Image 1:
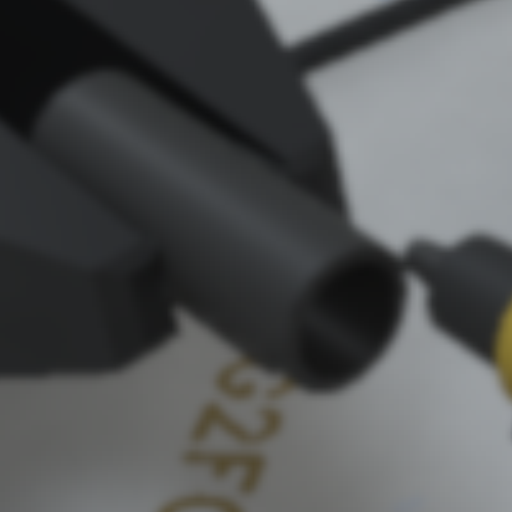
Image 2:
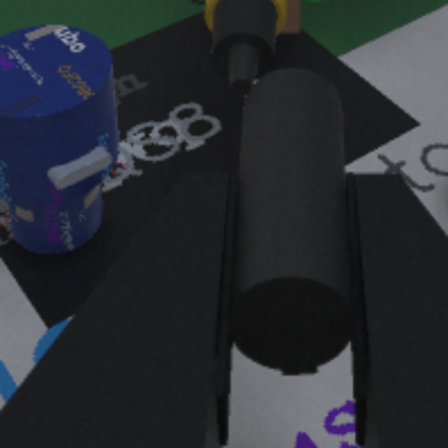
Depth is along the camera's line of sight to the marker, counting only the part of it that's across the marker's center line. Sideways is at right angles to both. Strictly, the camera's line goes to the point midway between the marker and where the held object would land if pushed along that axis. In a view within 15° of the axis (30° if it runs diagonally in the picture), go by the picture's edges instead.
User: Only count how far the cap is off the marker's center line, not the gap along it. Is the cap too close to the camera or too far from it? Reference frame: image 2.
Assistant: Too far

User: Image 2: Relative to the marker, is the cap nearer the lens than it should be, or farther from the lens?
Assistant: Farther

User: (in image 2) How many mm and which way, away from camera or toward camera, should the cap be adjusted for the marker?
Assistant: 2.8 mm toward the camera.

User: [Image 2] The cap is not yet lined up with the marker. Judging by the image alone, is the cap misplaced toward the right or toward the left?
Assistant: Toward the right

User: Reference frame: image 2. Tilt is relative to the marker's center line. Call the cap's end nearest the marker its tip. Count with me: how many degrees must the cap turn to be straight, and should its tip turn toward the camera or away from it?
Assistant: 3 degrees, toward the camera.

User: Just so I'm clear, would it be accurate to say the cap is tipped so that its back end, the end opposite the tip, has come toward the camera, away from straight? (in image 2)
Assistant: Yes
